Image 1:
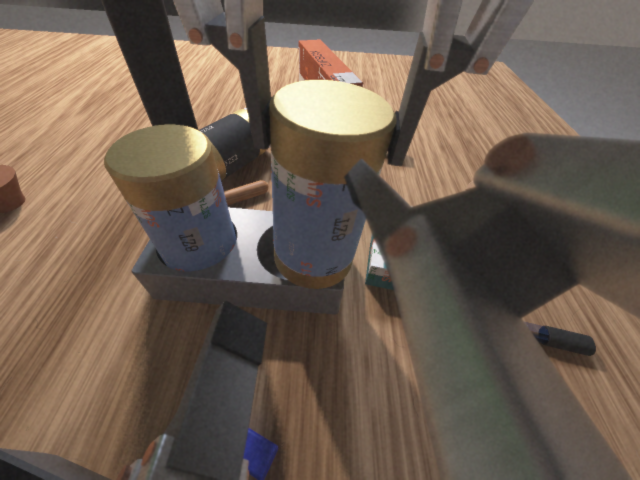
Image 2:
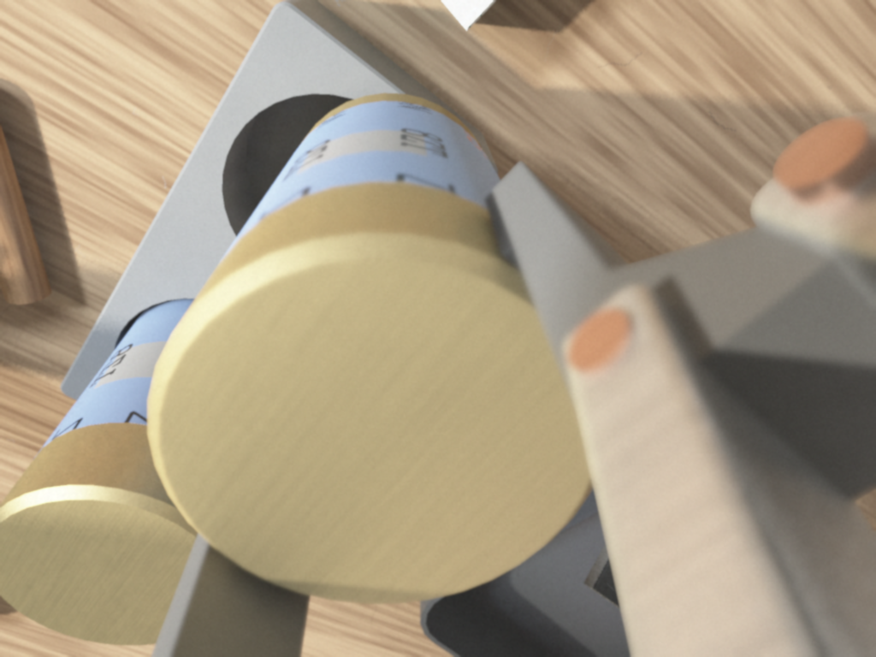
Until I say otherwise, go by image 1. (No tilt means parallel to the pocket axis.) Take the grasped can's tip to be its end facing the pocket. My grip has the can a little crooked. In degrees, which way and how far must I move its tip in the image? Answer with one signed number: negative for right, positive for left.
-3.0°
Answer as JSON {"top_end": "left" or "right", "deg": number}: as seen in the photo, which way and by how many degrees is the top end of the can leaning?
{"top_end": "right", "deg": 3.0}
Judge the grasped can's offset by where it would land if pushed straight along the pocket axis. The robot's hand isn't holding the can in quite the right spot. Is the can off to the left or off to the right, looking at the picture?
It's off to the right.
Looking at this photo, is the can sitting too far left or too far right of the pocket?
It's sitting too far right.
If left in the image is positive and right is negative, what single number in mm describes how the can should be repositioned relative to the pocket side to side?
+13.2 mm
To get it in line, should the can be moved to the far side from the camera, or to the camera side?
To the far side from the camera, 14.6 mm.
